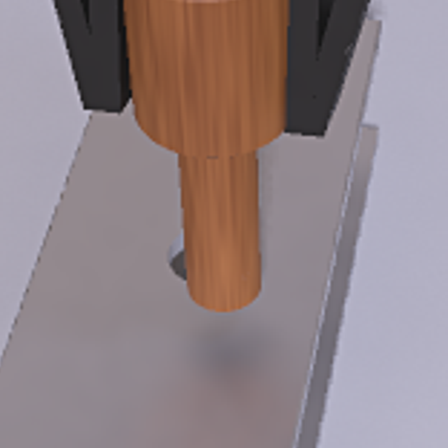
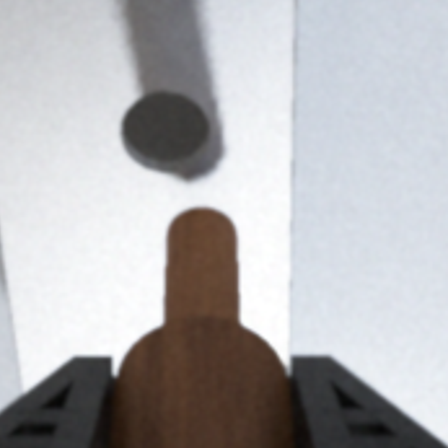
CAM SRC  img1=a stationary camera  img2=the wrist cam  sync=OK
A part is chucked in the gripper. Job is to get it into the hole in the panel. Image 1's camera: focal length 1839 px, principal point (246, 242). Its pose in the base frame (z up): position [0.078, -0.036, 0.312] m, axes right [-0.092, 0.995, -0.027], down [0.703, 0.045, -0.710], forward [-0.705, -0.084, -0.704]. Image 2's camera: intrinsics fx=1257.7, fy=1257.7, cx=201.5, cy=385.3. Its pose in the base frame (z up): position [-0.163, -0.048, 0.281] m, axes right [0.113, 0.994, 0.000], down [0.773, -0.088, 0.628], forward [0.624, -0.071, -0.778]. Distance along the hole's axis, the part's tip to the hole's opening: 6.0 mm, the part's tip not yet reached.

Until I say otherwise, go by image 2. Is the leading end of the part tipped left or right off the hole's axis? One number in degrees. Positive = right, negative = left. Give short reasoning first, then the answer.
Leading end at (201, 235)
30 mm back along its center line: (201, 387)
If it were straight, that would be at (201, 387)
The difference has a component of 0.0 px right
At about 9.43 px/mm, that's 0.0 / 9.43 = 0.0 mm
Its back end leans asin(0.0 / 30) = 0° that way
=> 0
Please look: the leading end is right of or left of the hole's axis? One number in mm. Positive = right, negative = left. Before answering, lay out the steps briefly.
Leading end at (201, 235), hole at (165, 133)
Gap along the axis ≈ 6.0 mm
Pushed straight in, it lands at (201, 210)
Its miss has a component of 38.6 px right
Scale that way ≈ 7.97 px/mm
Offset = 38.6 / 7.97 = 4.8 mm
=> 4.8
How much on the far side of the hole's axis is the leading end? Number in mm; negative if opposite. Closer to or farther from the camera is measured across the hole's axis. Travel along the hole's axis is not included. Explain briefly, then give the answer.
Image 2: leading end at (201, 235), hole at (165, 133)
Image 1: leading end at (224, 287), hole at (210, 254)
Let g be the gap along the axis, d the offset away from image 2's camera, and s the offset to the right in image 2
s ≈ 4.8 mm
In image 2 it looks 12.3 mm out along the axis: 0.46 g + 0.89 d - 0.03 s = 12.3
In image 1 it looks -4.1 mm out along the axis: 0.71 g - 0.68 d - 0.2 s = -4.1
Solving: g = 6.0 mm, d = 10.9 mm
=> 10.9
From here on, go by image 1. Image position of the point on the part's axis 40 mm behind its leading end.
(211, 31)
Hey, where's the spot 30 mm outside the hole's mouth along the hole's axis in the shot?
(199, 76)
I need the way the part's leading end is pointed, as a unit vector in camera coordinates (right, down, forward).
[0.03, 0.71, 0.70]
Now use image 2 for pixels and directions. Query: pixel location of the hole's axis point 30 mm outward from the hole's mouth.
(158, 269)
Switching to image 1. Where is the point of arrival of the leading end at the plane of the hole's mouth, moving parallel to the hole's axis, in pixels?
(226, 320)
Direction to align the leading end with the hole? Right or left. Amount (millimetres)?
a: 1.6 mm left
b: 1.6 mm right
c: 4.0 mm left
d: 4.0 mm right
a
